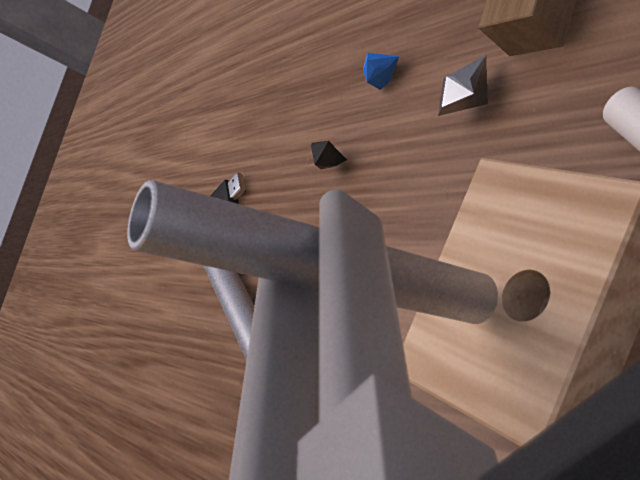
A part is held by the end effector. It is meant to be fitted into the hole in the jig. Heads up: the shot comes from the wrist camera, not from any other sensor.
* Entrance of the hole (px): [525, 295]
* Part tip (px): [477, 298]
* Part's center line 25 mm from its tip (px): [426, 285]
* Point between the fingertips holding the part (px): [320, 247]
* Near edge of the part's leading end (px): [495, 307]
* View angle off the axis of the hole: 35 deg
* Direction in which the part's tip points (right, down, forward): [0.81, 0.22, 0.54]
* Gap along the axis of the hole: 10.4 mm
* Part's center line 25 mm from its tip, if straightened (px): [433, 277]
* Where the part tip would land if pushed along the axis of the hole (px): [494, 306]

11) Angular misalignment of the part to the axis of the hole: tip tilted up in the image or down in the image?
Up

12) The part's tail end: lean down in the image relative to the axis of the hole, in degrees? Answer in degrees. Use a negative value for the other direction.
8

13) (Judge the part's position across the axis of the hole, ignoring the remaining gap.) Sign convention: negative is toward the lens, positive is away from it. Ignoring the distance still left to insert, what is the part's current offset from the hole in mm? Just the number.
9.7

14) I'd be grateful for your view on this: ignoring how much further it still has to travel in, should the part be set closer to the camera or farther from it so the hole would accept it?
closer

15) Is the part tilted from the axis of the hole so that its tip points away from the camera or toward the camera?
Toward

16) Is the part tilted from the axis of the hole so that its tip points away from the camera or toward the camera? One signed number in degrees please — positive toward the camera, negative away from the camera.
4
